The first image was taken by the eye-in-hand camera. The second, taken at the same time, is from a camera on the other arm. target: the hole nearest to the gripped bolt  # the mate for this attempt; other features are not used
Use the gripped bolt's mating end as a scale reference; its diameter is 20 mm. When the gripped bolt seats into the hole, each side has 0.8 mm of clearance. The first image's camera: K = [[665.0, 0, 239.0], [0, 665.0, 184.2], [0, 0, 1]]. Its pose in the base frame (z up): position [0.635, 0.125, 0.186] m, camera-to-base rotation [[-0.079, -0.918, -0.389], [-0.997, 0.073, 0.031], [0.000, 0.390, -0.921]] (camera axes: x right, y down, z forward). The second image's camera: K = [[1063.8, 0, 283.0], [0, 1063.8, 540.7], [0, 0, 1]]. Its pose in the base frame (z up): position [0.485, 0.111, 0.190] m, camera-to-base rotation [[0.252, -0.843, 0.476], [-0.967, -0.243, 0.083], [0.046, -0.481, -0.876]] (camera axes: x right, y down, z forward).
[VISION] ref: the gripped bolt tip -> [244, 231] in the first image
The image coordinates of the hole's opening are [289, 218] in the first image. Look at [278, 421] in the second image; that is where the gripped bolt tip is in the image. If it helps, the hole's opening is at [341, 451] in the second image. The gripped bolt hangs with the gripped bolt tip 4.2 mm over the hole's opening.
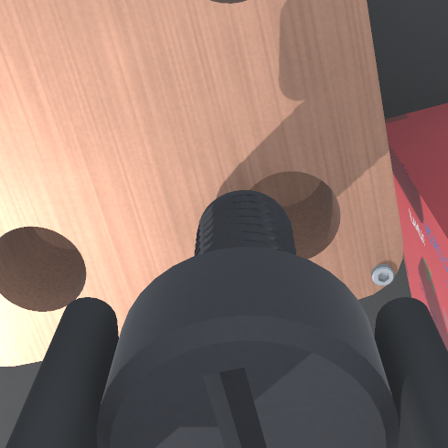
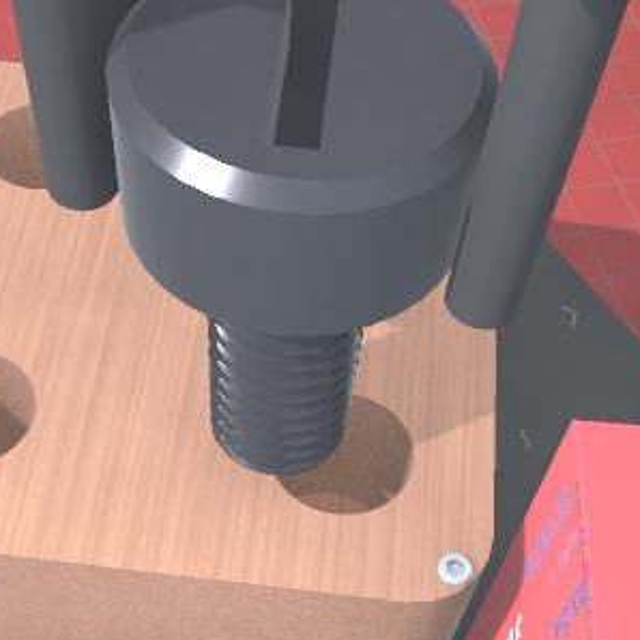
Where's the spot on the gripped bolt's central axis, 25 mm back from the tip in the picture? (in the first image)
[245, 297]
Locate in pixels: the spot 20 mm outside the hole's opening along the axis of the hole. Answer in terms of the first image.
[297, 265]
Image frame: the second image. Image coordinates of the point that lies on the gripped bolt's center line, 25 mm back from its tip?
[287, 304]
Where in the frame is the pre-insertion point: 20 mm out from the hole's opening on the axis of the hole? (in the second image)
[355, 367]
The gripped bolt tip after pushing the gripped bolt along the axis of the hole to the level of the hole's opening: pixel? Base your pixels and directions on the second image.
[277, 437]
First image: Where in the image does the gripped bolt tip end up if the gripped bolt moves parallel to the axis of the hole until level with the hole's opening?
[244, 222]
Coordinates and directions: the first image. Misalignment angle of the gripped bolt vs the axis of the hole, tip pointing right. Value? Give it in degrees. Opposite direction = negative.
0
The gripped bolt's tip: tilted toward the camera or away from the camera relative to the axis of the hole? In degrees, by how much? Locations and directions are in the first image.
0 degrees
